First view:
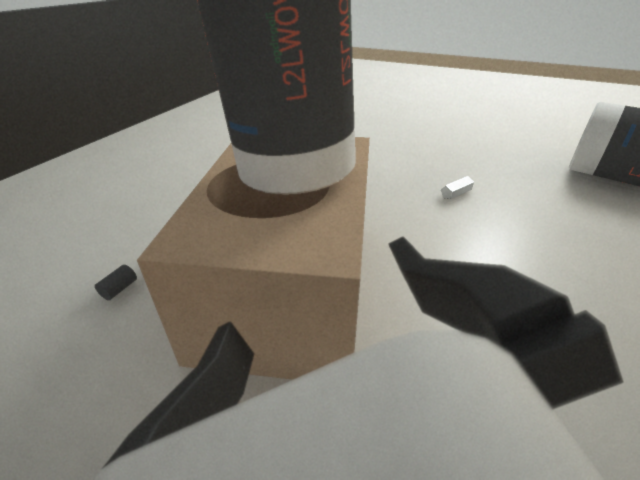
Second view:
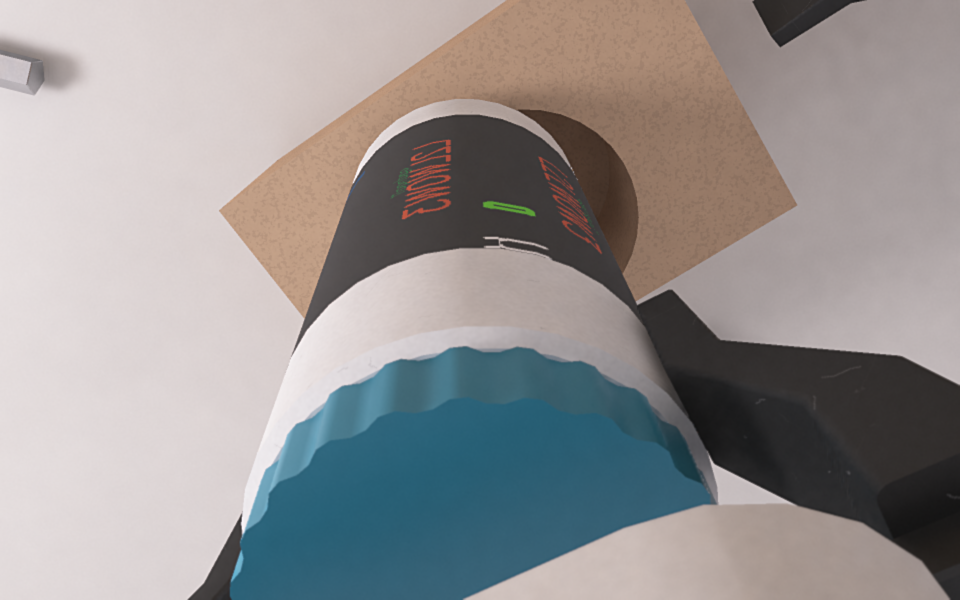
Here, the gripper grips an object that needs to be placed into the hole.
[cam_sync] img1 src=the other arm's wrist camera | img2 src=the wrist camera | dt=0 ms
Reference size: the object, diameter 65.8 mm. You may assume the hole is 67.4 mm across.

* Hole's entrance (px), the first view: (268,184)
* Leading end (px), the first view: (297,166)
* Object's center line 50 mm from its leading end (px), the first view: (284,72)
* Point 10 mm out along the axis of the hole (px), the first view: (267,167)
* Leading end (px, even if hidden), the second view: (465,211)
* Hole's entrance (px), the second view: (525,224)
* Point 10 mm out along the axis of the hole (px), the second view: (526,233)
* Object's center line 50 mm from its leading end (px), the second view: (468,279)
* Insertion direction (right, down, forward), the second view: [0.01, -0.35, 0.94]
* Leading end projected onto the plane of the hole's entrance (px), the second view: (465,207)
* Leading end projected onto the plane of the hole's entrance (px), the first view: (297,175)
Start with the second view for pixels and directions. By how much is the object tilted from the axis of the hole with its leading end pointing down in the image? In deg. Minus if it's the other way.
-3.9
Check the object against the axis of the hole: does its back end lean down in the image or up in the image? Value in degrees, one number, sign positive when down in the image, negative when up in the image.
3.9
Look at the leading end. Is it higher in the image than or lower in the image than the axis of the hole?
Higher
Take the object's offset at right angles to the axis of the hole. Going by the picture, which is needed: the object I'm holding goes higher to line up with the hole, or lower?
lower
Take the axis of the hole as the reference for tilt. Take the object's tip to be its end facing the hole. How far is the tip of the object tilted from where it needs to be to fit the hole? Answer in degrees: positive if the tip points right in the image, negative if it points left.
-2.4°
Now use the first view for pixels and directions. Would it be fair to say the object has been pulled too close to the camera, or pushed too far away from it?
pushed
